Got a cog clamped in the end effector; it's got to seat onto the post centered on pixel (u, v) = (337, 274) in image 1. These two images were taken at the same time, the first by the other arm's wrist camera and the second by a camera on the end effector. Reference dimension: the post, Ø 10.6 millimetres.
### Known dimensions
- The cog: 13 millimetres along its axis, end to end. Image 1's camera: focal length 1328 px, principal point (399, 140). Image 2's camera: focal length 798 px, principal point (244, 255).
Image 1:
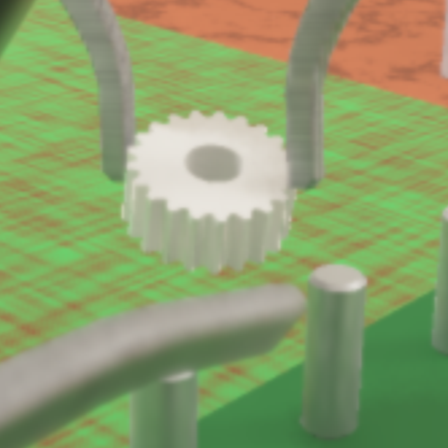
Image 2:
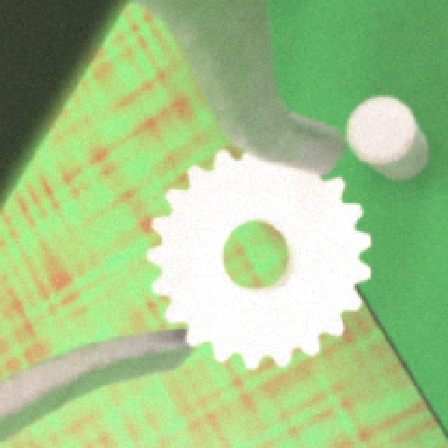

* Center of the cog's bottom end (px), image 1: (207, 215)
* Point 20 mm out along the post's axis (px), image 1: (343, 171)
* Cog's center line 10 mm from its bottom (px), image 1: (212, 174)
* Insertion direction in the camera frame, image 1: [-0.07, 0.95, 0.32]
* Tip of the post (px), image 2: (379, 129)
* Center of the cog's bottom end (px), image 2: (254, 255)
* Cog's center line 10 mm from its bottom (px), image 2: (259, 256)
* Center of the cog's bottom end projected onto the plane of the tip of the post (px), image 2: (264, 254)
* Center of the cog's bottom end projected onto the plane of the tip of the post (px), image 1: (206, 245)

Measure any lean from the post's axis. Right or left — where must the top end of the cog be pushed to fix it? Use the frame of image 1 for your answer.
It must be pushed to the left.

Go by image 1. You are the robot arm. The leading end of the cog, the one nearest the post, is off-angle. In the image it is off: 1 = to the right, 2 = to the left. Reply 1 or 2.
2

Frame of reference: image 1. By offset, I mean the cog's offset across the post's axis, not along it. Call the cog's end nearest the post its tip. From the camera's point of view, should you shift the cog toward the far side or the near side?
The near side

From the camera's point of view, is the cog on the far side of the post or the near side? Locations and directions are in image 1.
The far side

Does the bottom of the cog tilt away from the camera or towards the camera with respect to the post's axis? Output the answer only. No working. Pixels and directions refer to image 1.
Away

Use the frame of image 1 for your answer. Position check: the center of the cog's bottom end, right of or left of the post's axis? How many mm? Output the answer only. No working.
24.4 mm left
